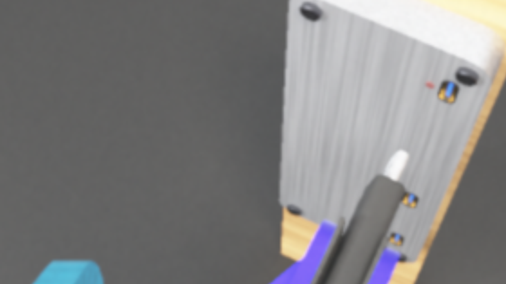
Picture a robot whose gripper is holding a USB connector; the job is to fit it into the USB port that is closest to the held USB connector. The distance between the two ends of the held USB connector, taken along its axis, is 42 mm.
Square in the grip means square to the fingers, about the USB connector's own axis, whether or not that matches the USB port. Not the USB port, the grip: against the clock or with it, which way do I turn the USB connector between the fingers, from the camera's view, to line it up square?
against

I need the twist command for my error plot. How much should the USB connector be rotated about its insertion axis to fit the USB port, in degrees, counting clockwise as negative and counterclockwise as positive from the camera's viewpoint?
11°

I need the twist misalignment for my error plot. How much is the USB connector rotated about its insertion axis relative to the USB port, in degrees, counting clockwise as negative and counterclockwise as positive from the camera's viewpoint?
-11°

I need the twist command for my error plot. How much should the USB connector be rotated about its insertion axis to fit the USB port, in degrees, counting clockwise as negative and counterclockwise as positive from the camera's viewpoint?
11°

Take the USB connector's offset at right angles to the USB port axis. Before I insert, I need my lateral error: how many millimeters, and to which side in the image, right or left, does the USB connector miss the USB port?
3.6 mm, left

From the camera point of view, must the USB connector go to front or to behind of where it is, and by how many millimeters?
To behind, 9.7 mm

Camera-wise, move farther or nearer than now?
Farther

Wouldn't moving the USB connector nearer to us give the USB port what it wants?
No
